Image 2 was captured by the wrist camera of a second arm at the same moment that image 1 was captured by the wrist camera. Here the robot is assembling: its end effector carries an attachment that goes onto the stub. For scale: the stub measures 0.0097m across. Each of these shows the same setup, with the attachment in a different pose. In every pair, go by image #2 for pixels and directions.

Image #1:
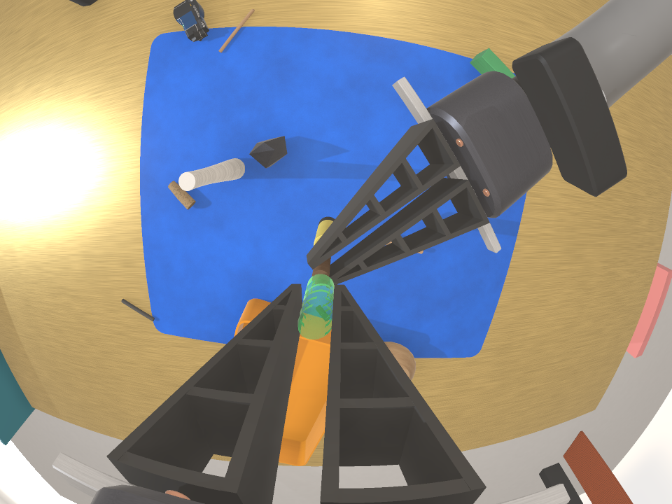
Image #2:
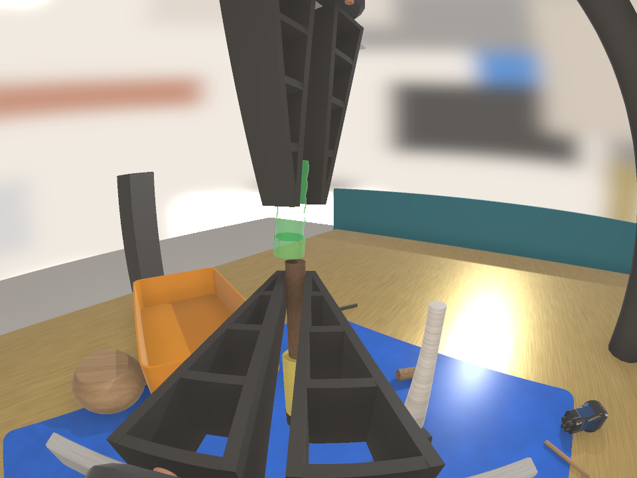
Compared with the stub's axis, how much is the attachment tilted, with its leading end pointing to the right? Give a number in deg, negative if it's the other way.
-4
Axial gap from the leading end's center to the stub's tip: 2.6 mm

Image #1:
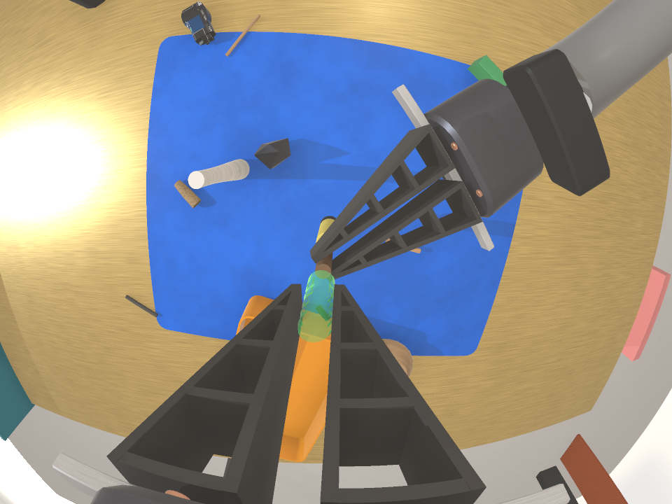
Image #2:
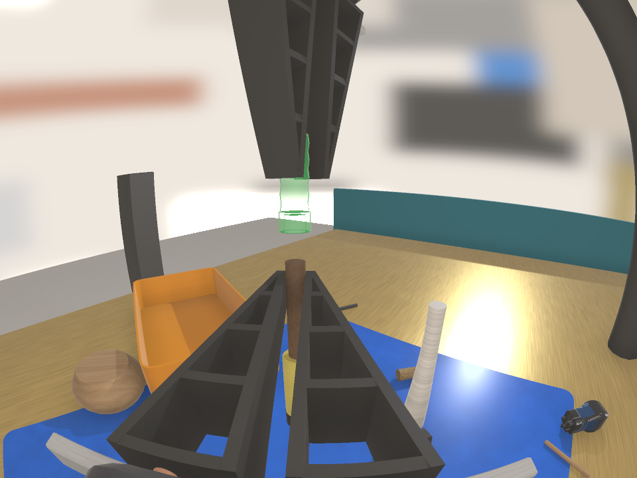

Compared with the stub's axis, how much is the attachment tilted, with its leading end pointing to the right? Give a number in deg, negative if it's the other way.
0
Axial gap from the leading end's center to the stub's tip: 14.3 mm

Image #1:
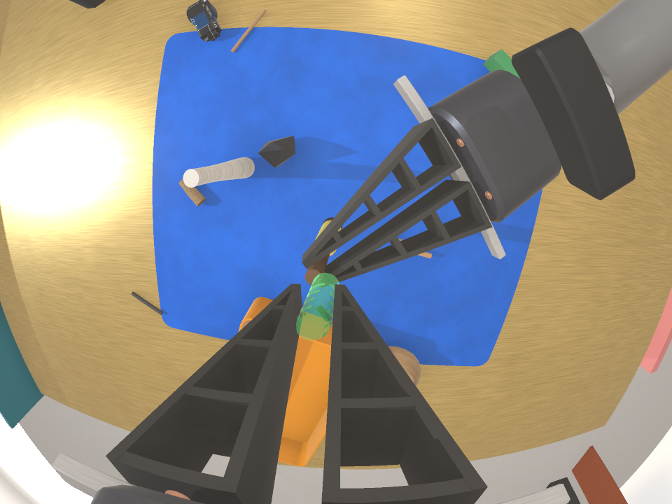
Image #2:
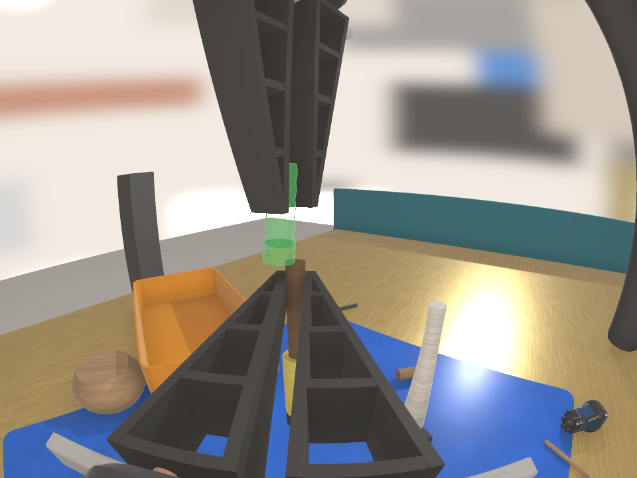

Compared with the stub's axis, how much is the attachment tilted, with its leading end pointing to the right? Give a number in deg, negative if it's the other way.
-3
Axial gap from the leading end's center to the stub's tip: 0.6 mm
